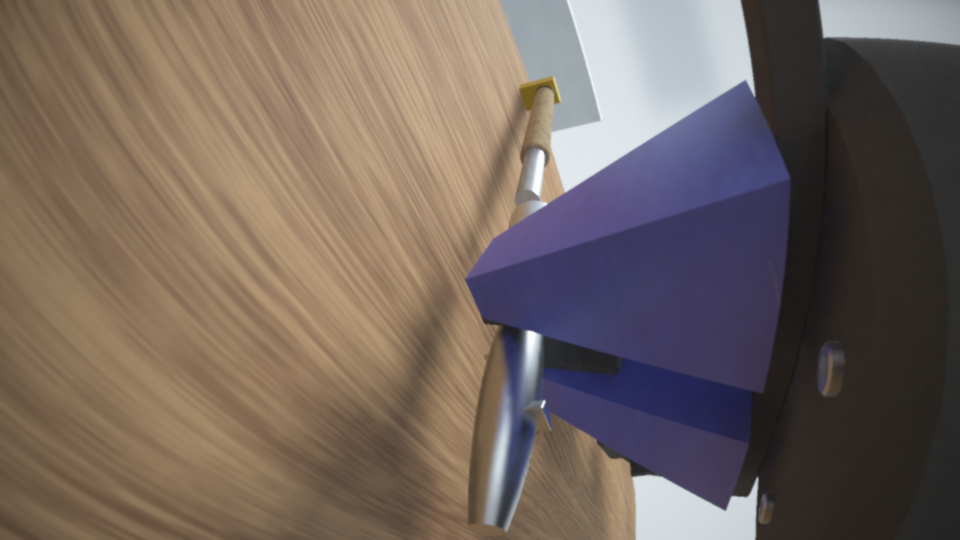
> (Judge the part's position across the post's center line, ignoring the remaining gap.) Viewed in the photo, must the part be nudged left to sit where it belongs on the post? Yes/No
Yes
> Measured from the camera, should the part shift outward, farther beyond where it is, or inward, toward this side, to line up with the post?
Outward
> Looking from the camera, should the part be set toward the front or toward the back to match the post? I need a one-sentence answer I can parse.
It should be set toward the back.
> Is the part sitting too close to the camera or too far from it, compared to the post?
Too close
